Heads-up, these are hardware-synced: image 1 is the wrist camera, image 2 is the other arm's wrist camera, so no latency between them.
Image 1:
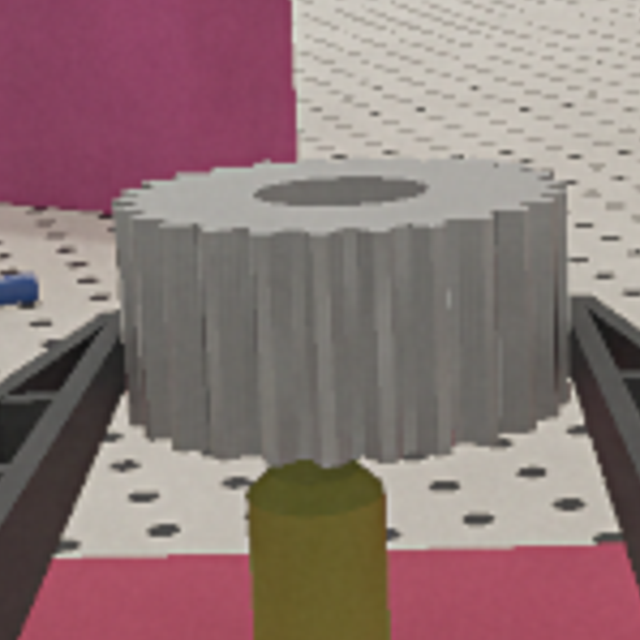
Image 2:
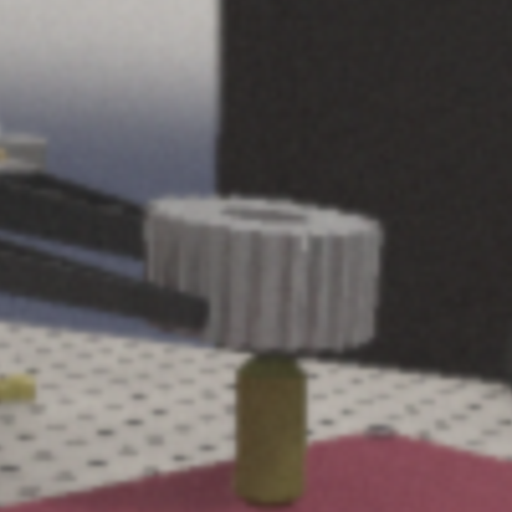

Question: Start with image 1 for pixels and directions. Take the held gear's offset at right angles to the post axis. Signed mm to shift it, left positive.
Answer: 3.2 mm

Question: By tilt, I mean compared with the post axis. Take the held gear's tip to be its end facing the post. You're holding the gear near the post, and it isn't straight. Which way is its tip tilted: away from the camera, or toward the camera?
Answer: toward
